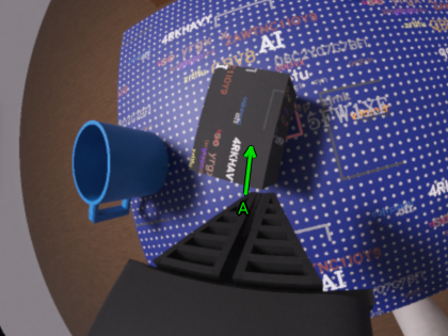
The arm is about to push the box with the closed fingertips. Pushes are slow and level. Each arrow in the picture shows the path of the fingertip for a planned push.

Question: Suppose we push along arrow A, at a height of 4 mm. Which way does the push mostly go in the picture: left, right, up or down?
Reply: up

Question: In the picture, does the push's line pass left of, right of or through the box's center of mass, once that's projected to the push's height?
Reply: Through it

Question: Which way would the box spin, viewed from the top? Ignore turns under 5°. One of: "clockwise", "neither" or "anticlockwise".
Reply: neither
